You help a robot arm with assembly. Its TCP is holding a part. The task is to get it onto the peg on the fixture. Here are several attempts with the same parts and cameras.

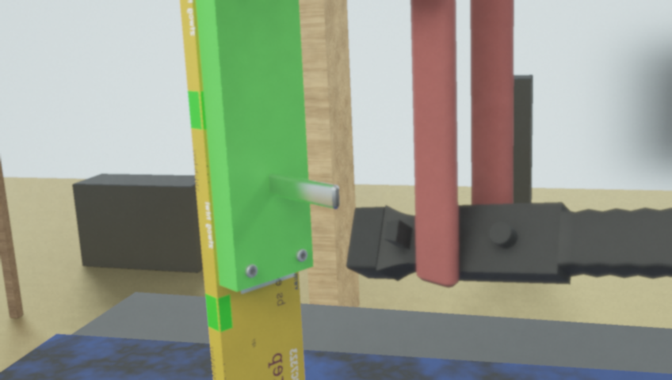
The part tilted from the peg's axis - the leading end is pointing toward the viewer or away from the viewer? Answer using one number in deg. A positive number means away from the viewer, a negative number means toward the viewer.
-11.5
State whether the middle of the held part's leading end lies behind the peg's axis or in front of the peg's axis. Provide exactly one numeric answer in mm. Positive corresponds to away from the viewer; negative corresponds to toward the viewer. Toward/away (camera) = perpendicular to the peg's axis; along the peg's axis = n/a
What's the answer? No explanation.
+6.1
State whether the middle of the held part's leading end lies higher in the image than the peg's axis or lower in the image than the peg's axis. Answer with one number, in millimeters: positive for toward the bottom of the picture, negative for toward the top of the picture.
+11.3

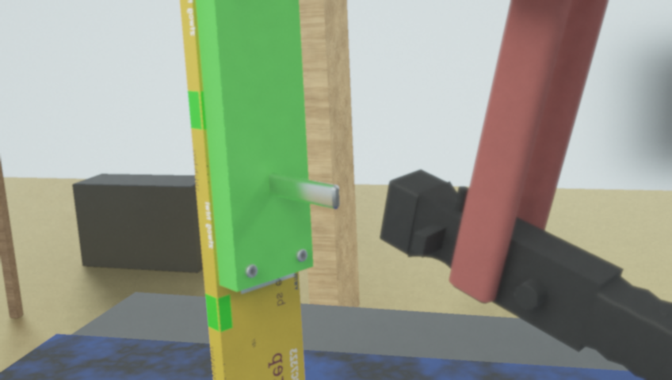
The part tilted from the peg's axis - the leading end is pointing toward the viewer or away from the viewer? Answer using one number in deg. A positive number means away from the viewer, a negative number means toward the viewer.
-9.0
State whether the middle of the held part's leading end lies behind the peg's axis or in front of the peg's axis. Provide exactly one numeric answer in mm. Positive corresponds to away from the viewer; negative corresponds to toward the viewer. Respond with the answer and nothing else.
-0.6
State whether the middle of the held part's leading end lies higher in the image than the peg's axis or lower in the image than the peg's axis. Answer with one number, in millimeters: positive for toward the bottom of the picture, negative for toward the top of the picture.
-1.7

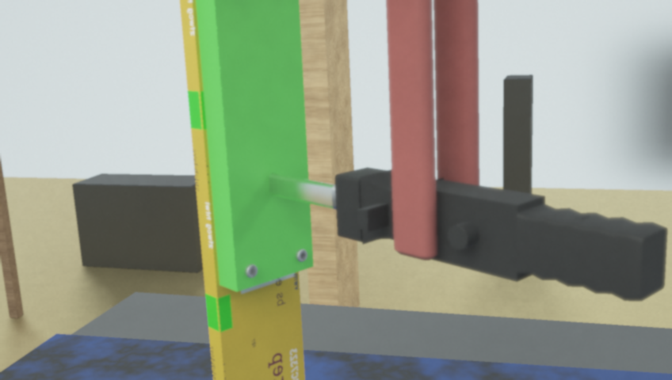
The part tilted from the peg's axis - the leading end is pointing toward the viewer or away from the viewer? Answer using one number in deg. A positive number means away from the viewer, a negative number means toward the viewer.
+0.1
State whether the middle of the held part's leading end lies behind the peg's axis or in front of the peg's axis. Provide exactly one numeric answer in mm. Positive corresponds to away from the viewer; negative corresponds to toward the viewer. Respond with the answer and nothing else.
+0.1
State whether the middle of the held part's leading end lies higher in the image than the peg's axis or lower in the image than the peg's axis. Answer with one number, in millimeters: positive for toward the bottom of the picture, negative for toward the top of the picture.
+0.2

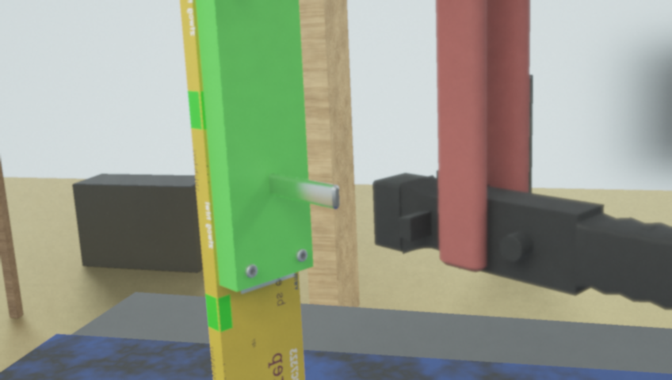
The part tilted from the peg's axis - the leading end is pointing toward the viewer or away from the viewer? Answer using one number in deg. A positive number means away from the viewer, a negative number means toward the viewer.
0.0
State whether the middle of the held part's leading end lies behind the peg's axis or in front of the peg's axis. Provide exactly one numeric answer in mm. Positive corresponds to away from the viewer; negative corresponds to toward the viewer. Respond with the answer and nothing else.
0.0
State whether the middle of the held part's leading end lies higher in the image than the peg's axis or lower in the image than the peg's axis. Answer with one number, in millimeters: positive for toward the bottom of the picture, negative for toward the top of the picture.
0.0

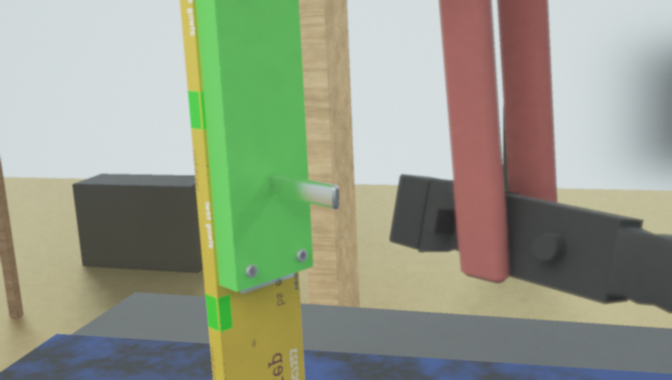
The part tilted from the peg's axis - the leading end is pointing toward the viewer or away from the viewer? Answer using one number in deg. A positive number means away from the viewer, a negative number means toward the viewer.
-1.9
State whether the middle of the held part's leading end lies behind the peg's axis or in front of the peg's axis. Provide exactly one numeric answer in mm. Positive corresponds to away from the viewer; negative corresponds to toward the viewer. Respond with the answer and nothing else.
-0.7
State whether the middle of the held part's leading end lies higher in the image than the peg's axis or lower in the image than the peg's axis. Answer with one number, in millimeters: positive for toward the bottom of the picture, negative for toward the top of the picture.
-1.0

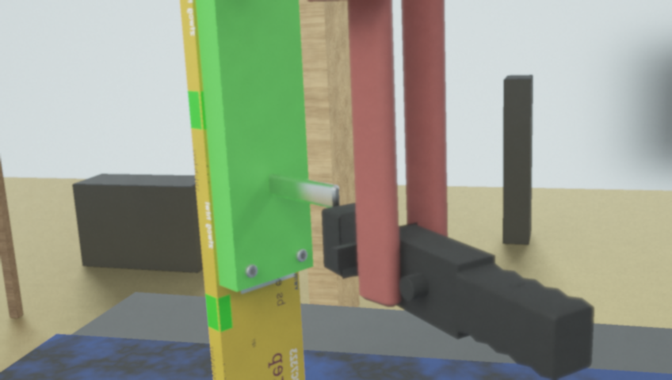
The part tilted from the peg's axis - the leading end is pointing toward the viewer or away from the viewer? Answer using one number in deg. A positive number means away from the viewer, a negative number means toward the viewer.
+10.6
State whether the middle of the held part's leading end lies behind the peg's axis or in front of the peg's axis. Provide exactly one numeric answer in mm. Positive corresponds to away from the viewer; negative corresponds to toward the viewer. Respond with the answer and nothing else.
+3.6
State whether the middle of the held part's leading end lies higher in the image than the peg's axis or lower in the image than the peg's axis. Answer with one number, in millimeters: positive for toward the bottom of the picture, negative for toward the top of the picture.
+10.1

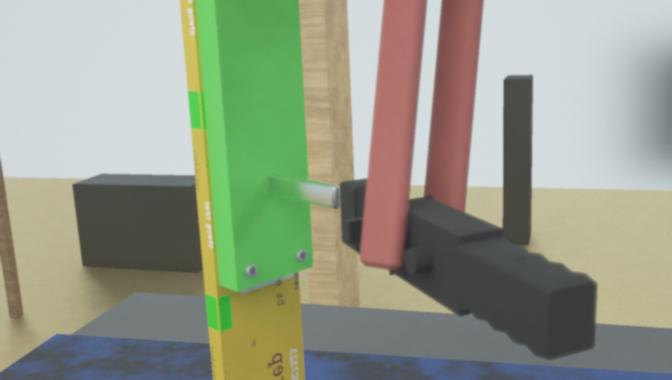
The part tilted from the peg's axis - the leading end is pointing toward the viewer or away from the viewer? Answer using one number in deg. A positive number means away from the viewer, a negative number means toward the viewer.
+17.8
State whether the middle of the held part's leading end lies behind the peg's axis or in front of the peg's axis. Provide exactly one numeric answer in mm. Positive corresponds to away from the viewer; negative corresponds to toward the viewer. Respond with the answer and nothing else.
+0.7
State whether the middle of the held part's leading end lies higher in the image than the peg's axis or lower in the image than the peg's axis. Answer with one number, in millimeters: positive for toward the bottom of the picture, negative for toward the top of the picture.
+1.9

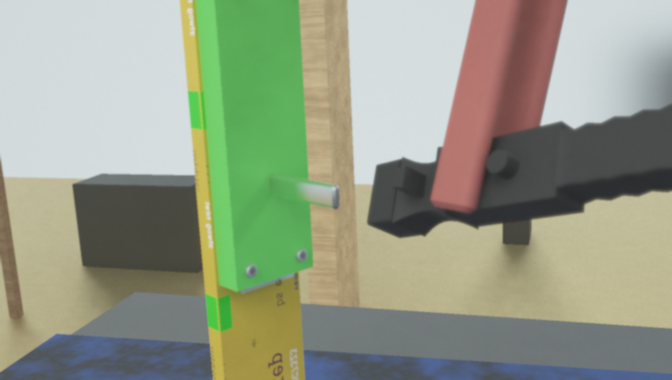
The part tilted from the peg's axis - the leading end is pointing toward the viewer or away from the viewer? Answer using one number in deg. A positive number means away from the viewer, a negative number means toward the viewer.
+5.1
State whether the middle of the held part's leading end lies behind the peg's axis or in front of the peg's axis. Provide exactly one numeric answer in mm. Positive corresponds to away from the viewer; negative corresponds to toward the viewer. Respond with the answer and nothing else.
+4.1
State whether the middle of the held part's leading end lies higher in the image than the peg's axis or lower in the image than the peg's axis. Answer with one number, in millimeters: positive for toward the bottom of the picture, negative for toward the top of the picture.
-1.7
